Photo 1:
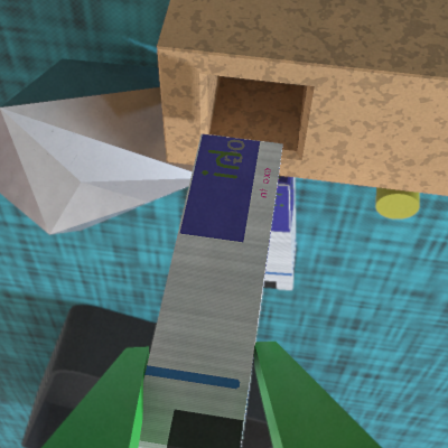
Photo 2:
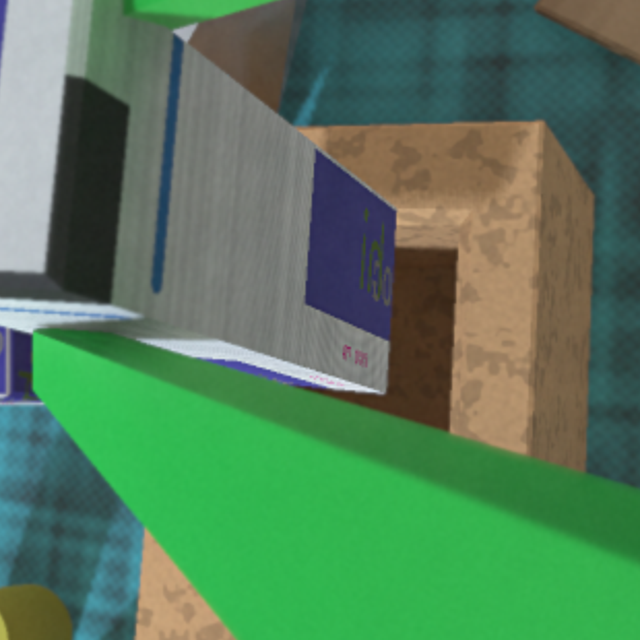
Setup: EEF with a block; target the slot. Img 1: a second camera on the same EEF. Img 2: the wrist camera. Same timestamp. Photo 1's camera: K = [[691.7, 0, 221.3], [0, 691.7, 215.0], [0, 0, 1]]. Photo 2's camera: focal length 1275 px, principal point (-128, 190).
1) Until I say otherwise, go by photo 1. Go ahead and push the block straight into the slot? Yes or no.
Yes. It's lined up and straight, so slide it straight in.
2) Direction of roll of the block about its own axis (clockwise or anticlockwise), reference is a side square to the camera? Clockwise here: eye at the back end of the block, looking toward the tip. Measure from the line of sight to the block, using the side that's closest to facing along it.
anticlockwise
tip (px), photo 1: (240, 162)
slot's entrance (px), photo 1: (253, 119)
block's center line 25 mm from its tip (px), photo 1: (225, 247)
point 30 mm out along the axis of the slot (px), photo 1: (238, 214)
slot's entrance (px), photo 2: (338, 324)
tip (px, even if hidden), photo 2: (300, 296)
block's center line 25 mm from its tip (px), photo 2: (216, 257)
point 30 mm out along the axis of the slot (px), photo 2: (250, 290)
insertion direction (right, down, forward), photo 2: [0.58, 0.20, 0.79]
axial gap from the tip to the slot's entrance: 14.5 mm
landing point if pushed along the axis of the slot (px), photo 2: (339, 312)
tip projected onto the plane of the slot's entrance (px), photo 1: (248, 118)
